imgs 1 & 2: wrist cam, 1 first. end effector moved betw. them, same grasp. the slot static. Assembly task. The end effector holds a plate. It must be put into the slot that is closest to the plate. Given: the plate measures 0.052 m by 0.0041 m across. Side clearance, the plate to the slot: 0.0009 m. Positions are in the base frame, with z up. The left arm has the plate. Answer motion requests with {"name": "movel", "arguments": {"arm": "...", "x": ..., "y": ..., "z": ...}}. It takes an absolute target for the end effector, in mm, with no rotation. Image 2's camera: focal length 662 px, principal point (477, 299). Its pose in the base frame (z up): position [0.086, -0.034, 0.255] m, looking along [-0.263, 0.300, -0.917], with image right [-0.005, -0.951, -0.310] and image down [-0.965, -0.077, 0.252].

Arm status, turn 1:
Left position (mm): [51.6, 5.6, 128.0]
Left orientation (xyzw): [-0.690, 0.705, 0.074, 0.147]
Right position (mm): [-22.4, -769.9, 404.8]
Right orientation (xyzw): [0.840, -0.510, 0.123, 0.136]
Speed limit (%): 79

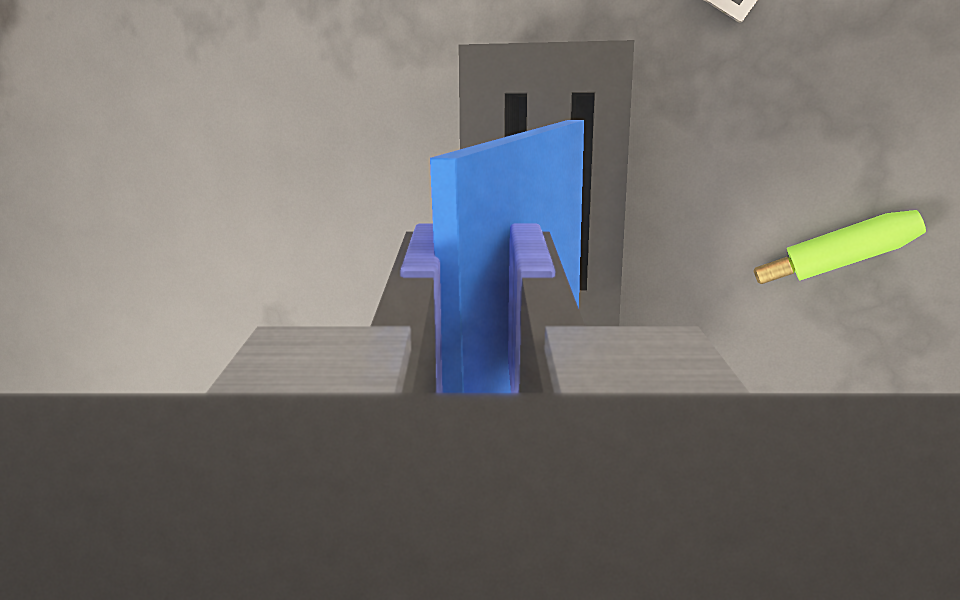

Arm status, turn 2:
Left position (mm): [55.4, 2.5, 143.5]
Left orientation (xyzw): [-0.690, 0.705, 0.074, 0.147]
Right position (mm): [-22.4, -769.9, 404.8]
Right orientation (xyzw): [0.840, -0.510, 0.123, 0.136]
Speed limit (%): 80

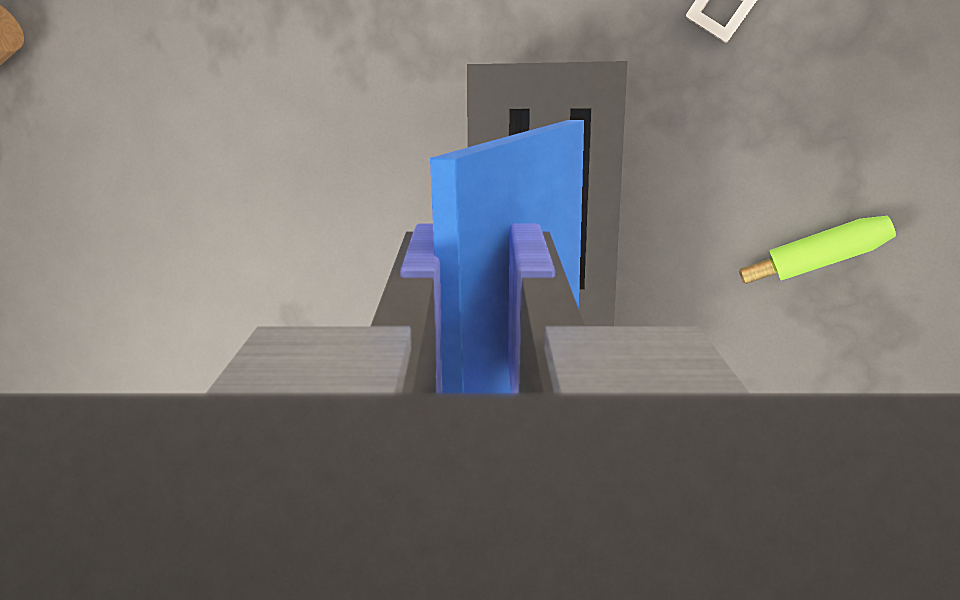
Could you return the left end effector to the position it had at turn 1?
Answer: {"name": "movel", "arguments": {"arm": "left", "x": 51.6, "y": 5.6, "z": 128.0}}
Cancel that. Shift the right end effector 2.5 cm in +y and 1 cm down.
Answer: {"name": "movel", "arguments": {"arm": "right", "x": -22.4, "y": -744.9, "z": 394.8}}
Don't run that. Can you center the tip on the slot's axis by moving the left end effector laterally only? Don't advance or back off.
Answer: {"name": "movel", "arguments": {"arm": "left", "x": 57.6, "y": 2.5, "z": 143.5}}
